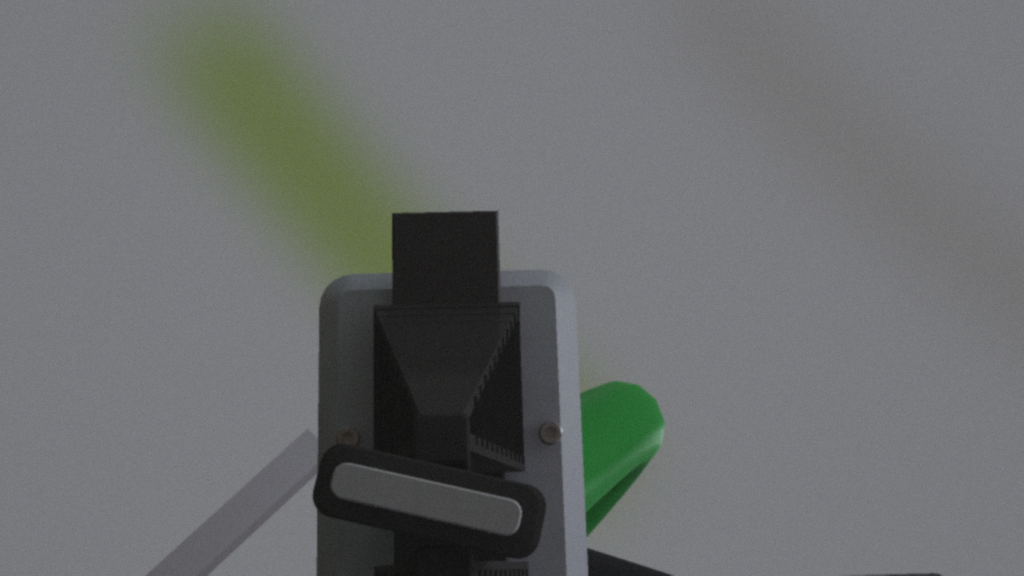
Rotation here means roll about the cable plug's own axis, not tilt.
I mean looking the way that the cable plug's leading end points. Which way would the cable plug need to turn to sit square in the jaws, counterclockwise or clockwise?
Clockwise
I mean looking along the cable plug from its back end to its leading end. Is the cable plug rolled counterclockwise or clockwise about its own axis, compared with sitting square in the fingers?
Counterclockwise
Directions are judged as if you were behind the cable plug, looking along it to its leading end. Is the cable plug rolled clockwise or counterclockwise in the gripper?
Counterclockwise
